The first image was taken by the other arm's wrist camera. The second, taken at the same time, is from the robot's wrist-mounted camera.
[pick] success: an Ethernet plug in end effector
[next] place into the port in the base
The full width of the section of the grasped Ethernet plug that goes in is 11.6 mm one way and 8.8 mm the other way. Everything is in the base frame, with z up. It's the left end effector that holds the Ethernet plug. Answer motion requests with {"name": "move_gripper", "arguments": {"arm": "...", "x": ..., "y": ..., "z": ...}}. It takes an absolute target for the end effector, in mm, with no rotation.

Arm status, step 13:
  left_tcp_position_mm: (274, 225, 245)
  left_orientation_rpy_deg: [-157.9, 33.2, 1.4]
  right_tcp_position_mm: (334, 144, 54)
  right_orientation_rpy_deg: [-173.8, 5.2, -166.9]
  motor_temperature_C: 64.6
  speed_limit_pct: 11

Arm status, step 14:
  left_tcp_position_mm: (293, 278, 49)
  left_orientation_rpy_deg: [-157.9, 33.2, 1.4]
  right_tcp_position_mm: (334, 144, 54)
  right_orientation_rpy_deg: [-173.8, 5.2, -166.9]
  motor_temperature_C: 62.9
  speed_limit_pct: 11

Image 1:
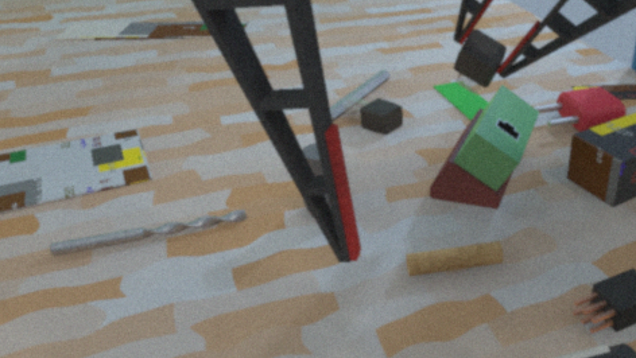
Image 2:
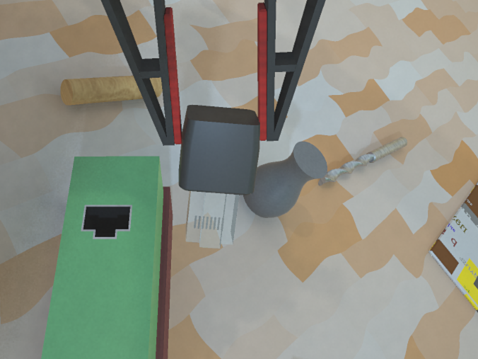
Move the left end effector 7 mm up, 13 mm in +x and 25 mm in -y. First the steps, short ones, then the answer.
Now at (293, 278, 49)
Move by (13, -25, 7)
x: 293 + 13 = 306
y: 278 - 25 = 253
z: 49 + 7 = 56
=> {"name": "move_gripper", "arguments": {"arm": "left", "x": 306, "y": 253, "z": 56}}

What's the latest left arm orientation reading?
[-157.9, 33.2, 1.4]
